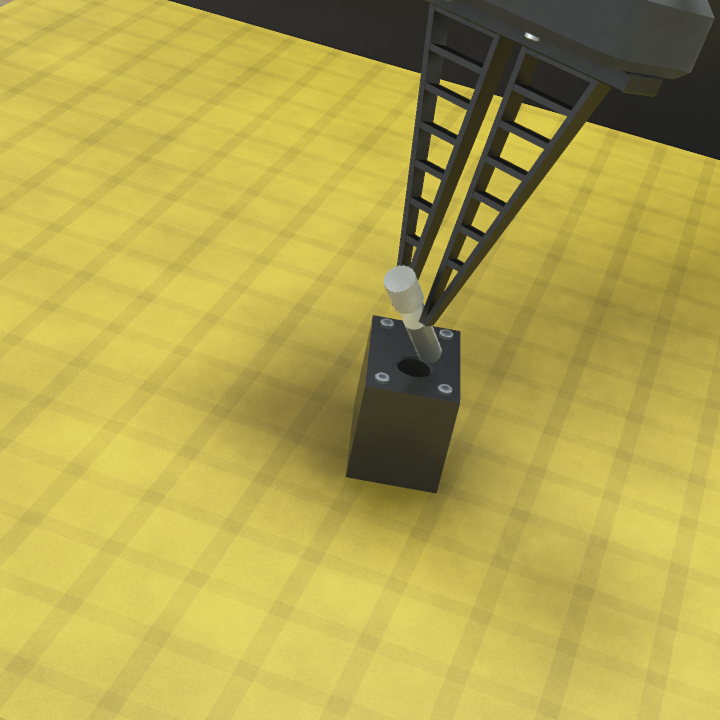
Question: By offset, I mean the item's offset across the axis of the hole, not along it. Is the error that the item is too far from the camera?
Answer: Yes
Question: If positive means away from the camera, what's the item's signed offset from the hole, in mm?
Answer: +4.3 mm
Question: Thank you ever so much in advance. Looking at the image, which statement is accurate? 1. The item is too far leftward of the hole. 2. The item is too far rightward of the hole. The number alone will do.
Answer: 2
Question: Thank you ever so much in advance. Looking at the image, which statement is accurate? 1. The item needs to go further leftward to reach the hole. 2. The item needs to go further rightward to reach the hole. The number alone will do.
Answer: 1
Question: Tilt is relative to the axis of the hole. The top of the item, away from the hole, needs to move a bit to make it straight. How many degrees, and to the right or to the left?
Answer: 19.8° to the right
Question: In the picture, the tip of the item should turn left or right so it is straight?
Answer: left
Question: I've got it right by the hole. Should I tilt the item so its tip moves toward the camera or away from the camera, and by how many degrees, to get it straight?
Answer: Tip toward the camera, 28.8°
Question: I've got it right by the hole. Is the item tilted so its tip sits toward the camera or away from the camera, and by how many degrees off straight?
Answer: Tip away from the camera, 28.8°
